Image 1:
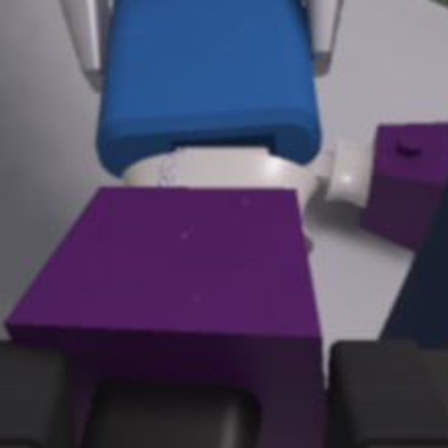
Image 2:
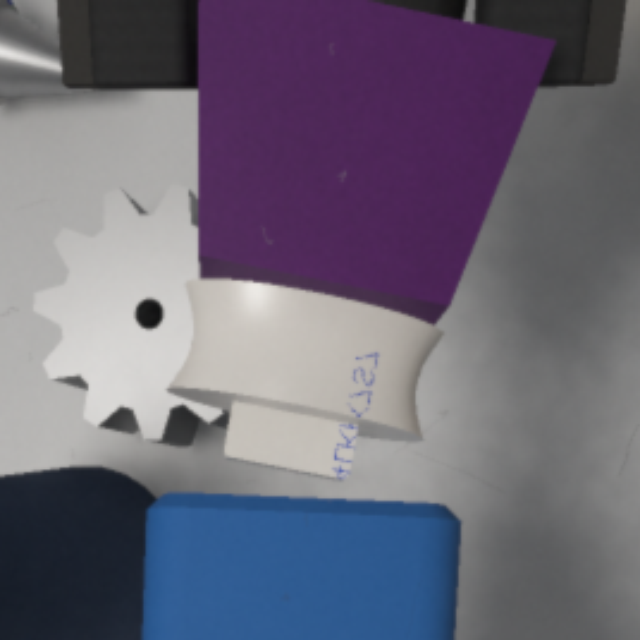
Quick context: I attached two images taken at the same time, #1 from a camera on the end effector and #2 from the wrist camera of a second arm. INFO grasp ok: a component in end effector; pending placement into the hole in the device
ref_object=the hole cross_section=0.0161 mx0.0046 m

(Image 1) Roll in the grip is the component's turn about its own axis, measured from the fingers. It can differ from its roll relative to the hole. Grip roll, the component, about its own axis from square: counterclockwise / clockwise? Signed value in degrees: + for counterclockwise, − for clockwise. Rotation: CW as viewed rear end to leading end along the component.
8
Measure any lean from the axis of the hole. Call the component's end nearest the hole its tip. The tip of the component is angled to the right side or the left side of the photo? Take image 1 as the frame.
It is angled to the right side.
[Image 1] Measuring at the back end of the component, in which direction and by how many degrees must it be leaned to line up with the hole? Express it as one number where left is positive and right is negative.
-8°
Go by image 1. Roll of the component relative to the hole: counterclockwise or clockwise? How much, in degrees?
Counterclockwise, 2 degrees
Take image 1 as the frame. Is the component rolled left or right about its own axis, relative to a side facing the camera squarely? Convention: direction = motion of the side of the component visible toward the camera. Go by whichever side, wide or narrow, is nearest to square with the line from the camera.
Left
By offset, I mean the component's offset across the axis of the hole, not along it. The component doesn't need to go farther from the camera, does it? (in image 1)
Yes, it does.
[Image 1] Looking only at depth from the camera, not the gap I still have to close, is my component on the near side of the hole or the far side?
It's on the near side.
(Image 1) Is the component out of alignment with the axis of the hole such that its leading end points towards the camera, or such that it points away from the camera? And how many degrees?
Towards, 1 degree
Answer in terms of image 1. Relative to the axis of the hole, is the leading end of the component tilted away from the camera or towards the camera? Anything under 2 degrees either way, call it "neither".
neither
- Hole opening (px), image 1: (224, 148)
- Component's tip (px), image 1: (222, 154)
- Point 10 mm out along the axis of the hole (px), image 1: (225, 194)
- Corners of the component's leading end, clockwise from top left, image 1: (178, 148), (266, 148), (267, 161), (180, 160)
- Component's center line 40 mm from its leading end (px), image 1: (181, 385)
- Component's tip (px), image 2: (284, 469)
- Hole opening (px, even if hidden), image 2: (282, 500)
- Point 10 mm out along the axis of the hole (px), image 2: (286, 410)
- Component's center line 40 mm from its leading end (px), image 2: (354, 102)
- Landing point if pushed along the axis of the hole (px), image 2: (283, 498)
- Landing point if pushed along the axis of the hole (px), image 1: (222, 140)
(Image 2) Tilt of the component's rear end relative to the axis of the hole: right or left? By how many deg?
Right, 8 degrees
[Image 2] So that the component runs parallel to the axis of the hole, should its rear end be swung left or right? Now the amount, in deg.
Left, 8 degrees
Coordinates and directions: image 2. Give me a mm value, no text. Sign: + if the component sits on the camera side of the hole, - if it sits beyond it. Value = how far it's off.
2
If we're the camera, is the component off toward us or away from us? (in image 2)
toward us
